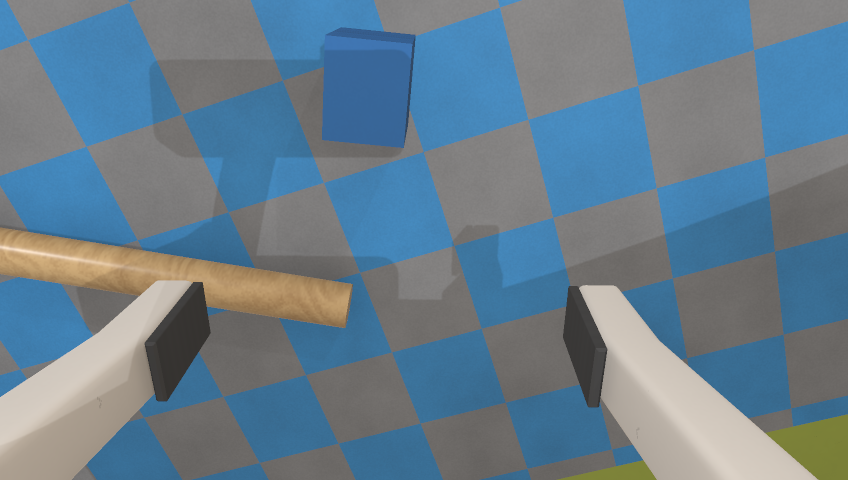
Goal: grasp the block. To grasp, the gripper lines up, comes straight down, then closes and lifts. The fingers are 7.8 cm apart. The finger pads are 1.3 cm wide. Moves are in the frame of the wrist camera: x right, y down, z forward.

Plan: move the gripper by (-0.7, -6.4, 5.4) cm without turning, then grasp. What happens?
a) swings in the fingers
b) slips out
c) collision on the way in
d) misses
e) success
e

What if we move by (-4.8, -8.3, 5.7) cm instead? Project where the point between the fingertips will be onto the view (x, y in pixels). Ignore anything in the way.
(242, 22)

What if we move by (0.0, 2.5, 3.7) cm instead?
(394, 382)
